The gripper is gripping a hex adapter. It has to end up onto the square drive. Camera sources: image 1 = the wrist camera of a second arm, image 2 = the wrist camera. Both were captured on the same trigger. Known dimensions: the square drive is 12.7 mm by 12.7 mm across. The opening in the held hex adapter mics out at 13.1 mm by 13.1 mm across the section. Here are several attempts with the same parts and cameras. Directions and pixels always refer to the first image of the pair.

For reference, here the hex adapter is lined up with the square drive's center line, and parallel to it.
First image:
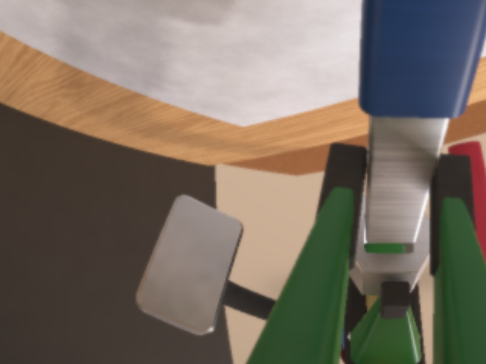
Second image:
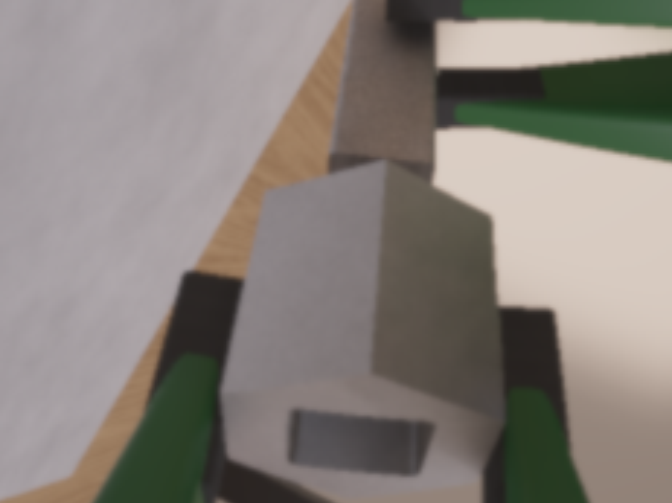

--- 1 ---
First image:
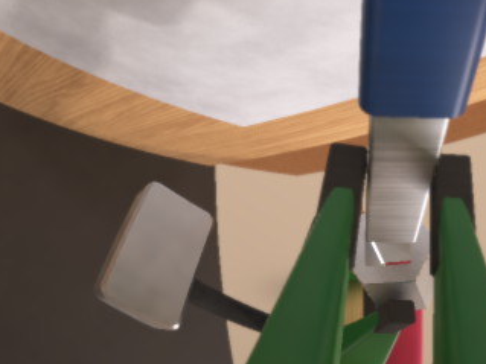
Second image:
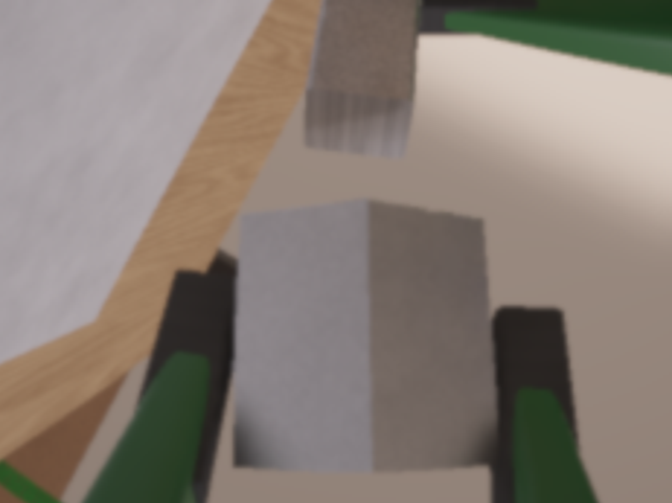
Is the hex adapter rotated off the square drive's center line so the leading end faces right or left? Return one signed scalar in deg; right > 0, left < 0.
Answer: -14

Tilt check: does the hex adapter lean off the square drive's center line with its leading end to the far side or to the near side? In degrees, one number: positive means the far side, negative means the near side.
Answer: 4

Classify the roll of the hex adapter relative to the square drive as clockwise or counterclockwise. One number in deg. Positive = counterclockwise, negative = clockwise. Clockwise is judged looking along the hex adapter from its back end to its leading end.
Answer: 0

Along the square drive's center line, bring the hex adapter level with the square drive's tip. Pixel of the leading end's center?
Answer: (390, 226)
